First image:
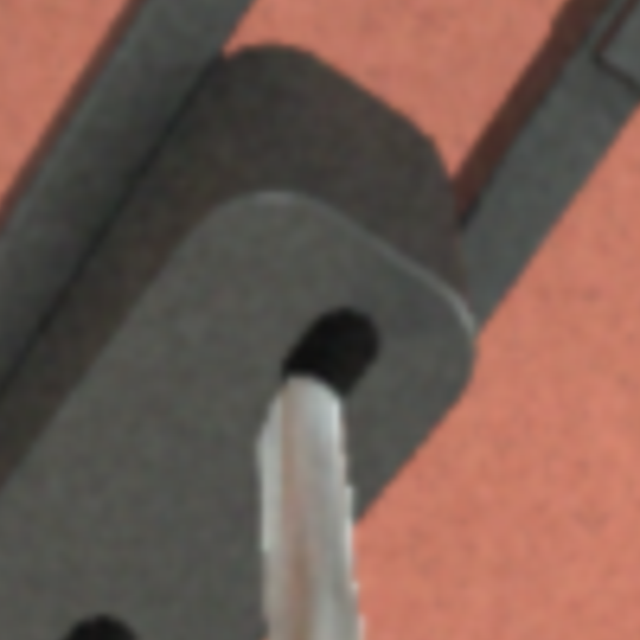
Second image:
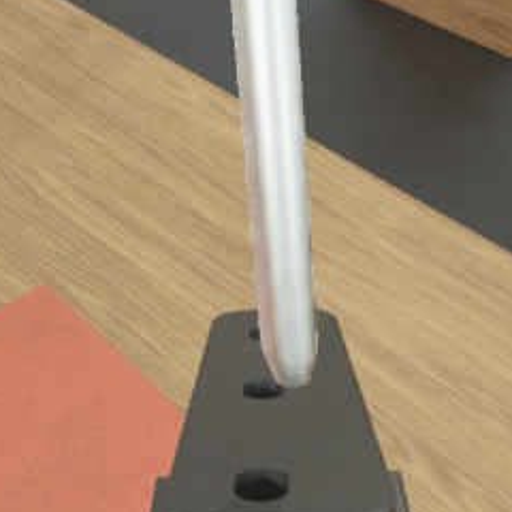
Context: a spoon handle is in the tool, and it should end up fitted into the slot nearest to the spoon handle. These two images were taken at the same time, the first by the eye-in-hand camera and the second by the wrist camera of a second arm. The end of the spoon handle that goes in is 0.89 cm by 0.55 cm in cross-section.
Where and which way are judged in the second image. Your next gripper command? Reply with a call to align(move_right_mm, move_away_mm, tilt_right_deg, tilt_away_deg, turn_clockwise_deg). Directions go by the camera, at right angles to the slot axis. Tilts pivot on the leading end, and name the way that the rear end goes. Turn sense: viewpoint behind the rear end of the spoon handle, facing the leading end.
align(-4.0, 0.3, 3, -2, 18)
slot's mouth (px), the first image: [330, 358]
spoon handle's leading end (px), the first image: [297, 404]
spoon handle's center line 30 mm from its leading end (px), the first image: [313, 624]
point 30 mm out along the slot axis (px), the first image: [342, 537]
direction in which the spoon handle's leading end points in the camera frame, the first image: [-0.05, -0.62, 0.78]
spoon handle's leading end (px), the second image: [292, 381]
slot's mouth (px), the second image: [261, 484]
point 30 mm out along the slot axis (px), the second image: [252, 236]
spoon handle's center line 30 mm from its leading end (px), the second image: [271, 106]
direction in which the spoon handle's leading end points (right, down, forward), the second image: [0.08, 0.94, 0.34]
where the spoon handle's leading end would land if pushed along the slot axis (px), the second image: [294, 484]
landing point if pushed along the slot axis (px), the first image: [294, 331]
